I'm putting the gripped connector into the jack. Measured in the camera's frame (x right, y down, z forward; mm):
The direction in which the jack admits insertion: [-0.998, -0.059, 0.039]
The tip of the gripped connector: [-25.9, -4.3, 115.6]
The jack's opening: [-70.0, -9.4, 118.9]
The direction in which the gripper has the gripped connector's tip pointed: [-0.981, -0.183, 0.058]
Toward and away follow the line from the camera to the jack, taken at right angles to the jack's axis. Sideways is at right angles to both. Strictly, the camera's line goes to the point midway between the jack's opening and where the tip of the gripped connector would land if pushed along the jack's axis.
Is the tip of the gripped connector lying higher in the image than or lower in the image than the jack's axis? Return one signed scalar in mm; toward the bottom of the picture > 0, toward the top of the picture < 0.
2
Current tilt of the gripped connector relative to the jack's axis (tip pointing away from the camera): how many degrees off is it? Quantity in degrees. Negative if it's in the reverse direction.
1
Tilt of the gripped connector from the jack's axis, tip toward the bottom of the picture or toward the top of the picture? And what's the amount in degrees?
7° up
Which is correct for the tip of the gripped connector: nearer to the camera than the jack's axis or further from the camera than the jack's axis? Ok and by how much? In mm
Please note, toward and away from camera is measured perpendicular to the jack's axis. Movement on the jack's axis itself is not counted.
2 mm nearer
